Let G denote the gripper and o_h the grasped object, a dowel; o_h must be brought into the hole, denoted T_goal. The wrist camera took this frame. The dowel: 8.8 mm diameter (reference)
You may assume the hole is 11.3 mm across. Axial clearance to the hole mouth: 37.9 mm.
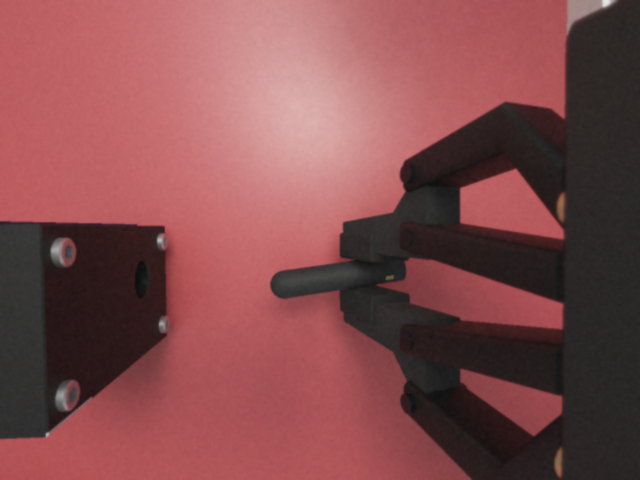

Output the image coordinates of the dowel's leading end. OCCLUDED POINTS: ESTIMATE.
x=270, y=286

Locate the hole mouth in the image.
x=143, y=279

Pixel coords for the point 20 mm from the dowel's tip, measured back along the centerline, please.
x=333, y=277

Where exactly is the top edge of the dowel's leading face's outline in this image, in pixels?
x=269, y=279

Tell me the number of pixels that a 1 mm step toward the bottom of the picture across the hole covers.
3.4

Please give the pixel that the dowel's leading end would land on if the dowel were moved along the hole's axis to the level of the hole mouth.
x=143, y=288

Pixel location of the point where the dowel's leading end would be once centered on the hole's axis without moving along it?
x=270, y=277

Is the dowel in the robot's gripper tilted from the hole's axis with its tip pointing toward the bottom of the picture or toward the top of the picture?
Down

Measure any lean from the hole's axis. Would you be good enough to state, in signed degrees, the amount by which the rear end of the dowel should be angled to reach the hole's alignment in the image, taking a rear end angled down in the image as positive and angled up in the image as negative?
+7.3°

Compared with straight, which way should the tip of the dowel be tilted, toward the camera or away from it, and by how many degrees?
Away from the camera, 8.5°
